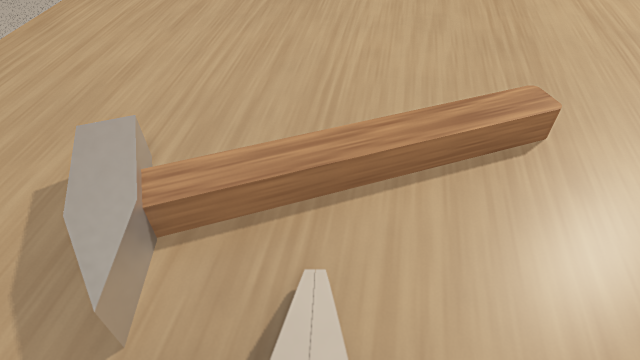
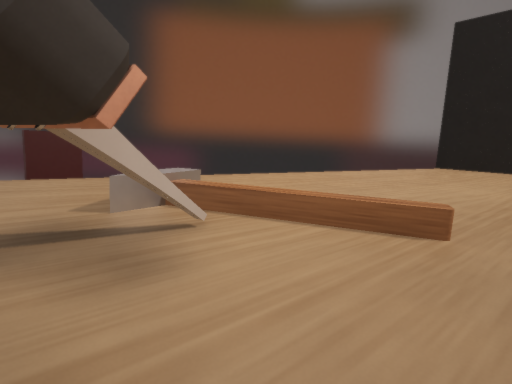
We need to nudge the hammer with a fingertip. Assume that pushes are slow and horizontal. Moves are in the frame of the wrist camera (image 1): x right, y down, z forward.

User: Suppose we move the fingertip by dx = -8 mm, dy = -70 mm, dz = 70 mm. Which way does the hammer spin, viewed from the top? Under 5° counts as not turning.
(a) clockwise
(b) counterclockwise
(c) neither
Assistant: b

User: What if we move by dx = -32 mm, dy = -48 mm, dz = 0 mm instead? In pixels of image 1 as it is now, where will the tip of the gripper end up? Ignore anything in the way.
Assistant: [234, 152]
